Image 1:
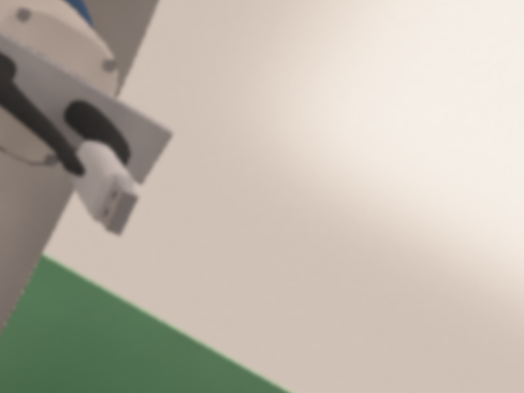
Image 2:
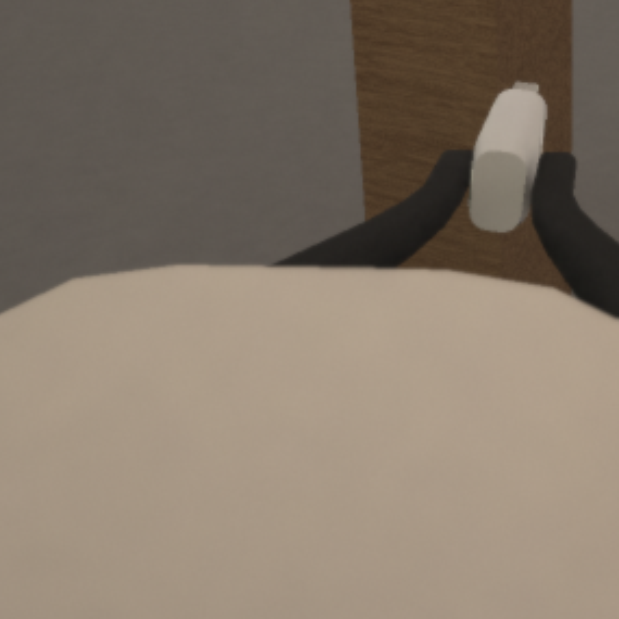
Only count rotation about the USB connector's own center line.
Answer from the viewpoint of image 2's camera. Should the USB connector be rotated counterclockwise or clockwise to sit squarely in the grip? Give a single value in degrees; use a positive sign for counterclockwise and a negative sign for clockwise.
6.8
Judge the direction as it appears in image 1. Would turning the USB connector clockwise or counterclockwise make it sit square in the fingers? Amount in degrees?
6.8 deg clockwise
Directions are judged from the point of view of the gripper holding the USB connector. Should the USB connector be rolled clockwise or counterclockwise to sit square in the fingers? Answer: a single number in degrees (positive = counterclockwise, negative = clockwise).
6.8
